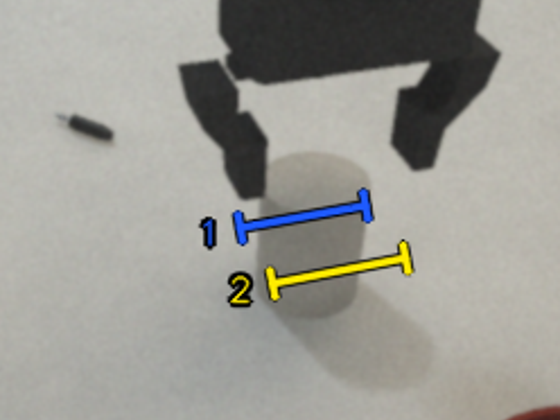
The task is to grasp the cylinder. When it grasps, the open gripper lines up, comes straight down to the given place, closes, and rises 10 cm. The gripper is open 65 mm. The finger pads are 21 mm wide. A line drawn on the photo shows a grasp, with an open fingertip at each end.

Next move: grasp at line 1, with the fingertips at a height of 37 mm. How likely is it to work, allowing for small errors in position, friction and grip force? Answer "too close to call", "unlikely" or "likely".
likely
